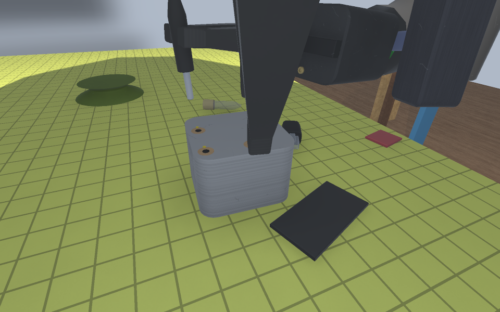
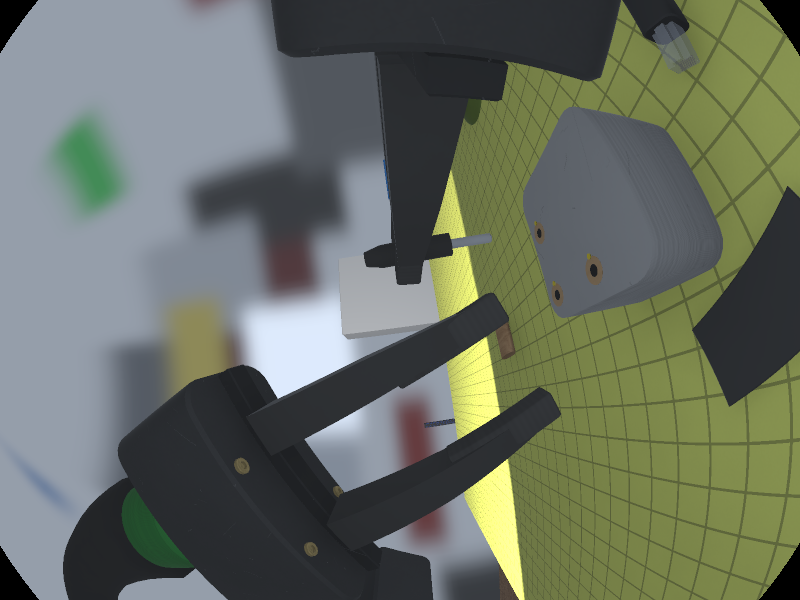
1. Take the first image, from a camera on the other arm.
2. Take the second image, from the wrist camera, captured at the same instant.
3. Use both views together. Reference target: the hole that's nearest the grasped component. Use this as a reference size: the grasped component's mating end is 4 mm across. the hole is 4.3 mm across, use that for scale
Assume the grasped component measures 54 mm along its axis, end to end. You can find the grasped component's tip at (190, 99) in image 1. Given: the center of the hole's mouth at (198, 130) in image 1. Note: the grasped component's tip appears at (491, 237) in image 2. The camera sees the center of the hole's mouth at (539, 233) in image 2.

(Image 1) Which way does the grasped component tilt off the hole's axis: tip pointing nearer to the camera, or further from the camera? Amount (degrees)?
2 degrees further

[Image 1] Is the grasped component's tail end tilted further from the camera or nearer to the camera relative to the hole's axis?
Nearer

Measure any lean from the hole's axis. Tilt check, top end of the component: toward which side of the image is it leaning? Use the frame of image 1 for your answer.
Left

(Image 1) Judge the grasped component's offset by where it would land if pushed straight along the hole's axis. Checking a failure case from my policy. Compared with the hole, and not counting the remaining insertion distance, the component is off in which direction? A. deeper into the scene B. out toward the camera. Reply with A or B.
A

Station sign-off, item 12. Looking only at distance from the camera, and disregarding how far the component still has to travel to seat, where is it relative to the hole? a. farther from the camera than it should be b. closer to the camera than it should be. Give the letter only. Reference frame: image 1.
a

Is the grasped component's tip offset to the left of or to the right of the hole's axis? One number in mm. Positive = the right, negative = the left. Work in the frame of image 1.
-3

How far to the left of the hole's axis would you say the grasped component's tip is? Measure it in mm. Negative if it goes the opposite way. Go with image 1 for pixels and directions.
3
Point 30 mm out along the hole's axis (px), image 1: (193, 86)
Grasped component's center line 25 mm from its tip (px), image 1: (183, 57)
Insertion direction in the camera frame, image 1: [-0.01, 0.85, 0.52]
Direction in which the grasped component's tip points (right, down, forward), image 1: [0.03, 0.82, 0.56]
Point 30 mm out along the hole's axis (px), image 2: (474, 238)
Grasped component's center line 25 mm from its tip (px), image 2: (433, 247)
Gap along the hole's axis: 22 mm
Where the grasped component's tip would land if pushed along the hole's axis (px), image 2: (536, 233)
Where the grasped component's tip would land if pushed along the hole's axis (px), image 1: (194, 130)
